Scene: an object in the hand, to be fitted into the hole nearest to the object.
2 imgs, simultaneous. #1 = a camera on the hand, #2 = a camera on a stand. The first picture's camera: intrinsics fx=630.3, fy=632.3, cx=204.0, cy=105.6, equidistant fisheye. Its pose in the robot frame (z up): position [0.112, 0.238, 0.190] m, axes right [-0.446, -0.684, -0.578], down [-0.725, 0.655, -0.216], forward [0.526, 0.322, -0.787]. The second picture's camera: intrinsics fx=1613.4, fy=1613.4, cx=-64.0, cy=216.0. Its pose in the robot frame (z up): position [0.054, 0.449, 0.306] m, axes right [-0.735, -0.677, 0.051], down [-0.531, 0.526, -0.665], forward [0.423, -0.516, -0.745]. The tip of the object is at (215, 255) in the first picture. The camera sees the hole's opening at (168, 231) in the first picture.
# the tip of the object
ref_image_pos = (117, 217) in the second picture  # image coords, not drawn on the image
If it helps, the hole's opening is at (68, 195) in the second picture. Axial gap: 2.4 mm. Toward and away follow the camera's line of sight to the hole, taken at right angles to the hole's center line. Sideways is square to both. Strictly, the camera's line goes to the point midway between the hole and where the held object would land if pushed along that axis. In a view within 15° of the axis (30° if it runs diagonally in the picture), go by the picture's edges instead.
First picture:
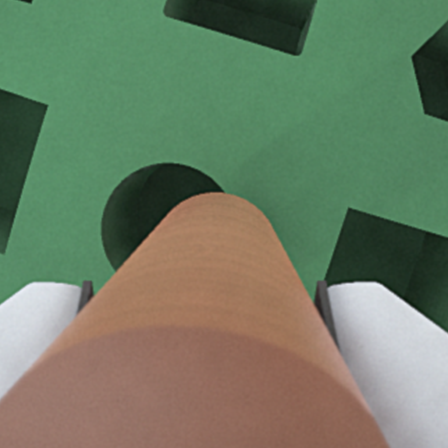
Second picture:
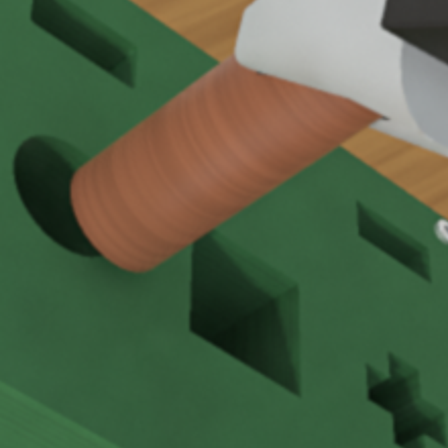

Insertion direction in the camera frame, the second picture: [-0.59, 0.48, 0.65]
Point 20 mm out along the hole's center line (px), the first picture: (150, 250)
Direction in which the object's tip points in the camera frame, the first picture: [0.04, 0.06, 1.00]

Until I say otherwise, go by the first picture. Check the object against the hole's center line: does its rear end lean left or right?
Right

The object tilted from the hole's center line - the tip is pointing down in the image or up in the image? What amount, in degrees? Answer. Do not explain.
0°
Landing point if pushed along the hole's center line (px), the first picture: (216, 252)
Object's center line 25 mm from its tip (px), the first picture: (211, 288)
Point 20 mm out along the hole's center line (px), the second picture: (147, 134)
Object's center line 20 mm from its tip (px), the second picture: (201, 158)

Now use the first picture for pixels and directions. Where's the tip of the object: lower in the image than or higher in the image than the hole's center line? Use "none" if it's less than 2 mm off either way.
Lower

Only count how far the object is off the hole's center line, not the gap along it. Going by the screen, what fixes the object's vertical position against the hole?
Bring it higher
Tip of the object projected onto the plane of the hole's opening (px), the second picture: (108, 223)

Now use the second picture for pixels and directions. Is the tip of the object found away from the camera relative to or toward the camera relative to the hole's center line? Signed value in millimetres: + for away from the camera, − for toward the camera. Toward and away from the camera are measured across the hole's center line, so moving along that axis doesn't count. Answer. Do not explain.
4.2

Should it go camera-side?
Yes.
